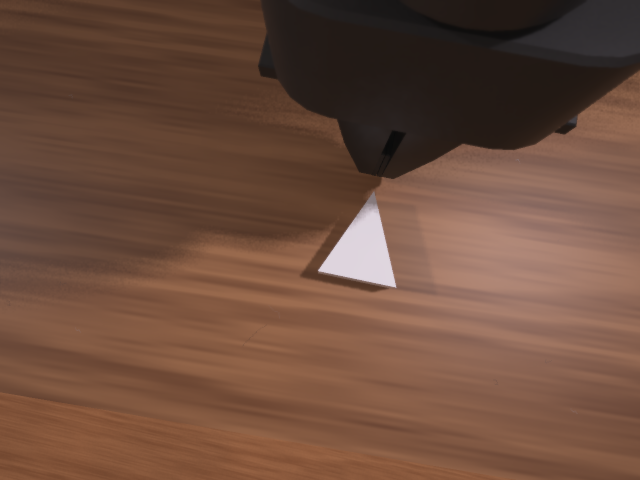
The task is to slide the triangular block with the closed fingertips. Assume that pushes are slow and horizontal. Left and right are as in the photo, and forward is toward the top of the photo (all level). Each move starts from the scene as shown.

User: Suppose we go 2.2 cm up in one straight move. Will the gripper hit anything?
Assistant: No.

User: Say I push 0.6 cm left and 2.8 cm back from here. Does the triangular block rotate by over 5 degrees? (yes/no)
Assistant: no

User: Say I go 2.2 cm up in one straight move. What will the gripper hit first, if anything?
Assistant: Nothing

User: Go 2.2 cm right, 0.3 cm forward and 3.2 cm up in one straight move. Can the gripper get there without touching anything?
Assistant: Yes

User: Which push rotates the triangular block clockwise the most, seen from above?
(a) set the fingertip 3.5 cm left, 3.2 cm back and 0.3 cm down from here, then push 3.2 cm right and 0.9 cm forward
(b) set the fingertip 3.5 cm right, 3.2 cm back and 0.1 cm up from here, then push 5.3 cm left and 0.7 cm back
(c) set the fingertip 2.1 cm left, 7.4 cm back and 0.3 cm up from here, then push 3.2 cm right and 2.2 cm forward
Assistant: (a)
